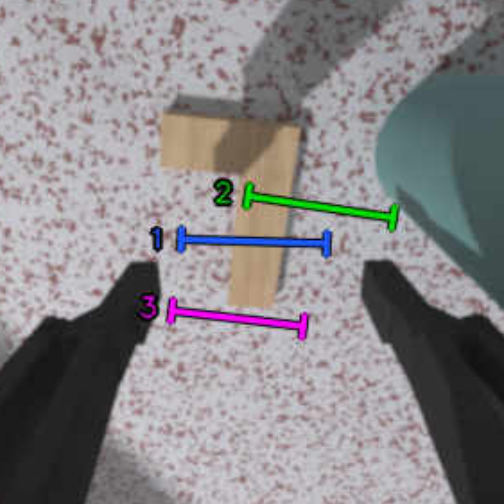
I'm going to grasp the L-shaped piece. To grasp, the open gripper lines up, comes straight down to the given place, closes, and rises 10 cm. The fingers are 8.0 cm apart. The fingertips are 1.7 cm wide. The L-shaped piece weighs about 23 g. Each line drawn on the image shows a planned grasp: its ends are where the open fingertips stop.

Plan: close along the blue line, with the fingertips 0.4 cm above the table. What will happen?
It's held firmly, and lifts cleanly.
